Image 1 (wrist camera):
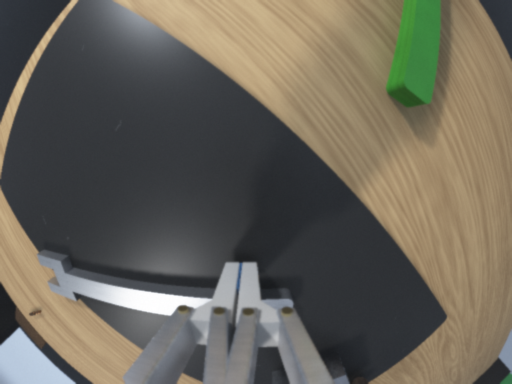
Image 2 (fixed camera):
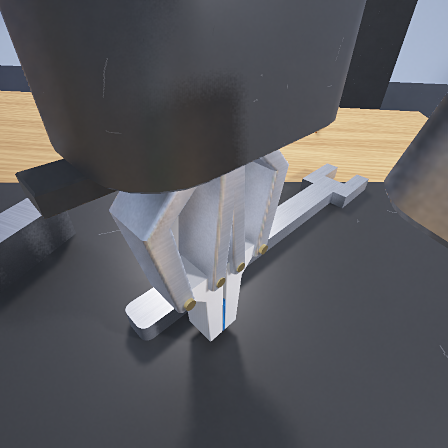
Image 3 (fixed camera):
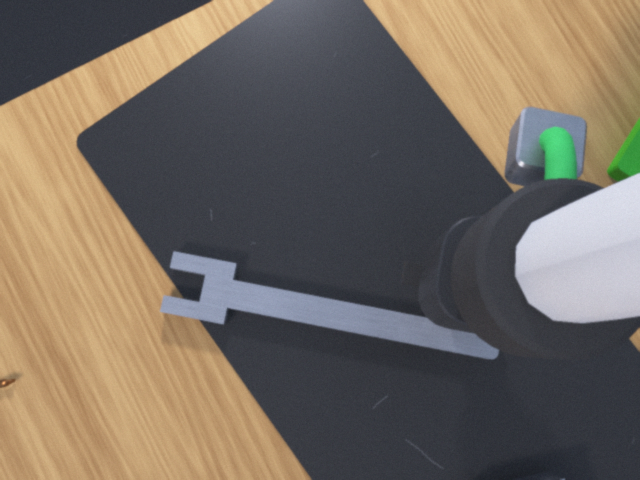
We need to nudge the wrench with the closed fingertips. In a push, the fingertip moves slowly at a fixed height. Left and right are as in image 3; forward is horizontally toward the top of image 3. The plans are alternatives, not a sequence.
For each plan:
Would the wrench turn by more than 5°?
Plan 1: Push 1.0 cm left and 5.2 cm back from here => Yes
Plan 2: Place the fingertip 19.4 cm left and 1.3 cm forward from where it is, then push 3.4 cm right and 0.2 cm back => No
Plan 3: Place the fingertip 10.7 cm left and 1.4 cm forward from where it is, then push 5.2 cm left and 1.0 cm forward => No
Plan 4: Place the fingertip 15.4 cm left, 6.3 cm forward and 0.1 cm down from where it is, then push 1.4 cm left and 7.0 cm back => Yes
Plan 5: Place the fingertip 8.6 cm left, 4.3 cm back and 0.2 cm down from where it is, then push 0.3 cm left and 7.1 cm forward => Yes
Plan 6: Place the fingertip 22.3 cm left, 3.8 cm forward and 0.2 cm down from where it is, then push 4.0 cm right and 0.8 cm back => No
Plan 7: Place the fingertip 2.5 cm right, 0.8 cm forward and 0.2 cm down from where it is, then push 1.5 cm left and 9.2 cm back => Yes
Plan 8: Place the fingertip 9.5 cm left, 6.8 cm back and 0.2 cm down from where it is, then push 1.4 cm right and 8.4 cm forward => Yes
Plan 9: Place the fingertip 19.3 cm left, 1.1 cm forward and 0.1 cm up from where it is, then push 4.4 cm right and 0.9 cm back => No
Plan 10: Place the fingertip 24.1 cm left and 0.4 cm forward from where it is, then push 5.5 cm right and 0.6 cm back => No
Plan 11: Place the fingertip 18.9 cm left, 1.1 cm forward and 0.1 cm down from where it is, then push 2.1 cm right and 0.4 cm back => No
